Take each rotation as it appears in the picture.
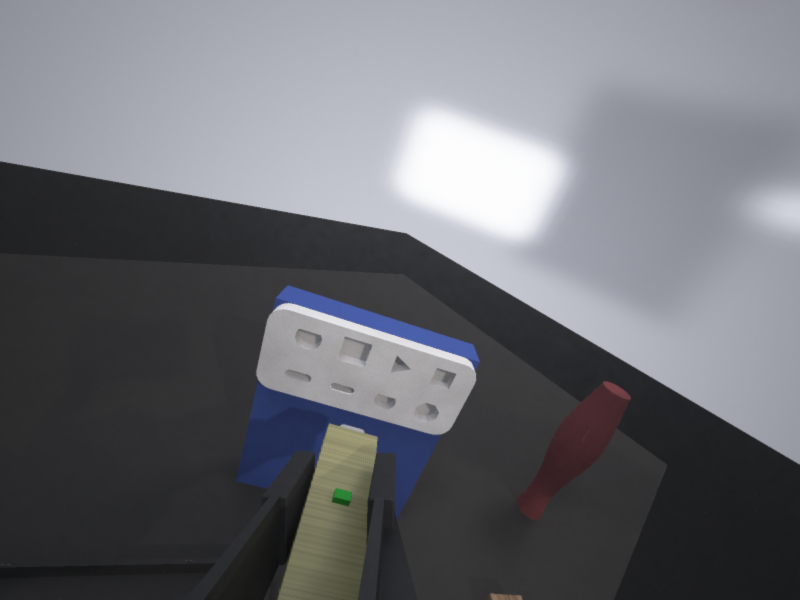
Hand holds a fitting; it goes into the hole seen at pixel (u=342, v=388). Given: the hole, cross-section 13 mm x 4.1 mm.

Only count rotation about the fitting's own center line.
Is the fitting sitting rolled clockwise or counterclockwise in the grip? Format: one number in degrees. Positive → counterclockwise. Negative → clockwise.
-19

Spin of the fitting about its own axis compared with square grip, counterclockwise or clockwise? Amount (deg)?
19° clockwise
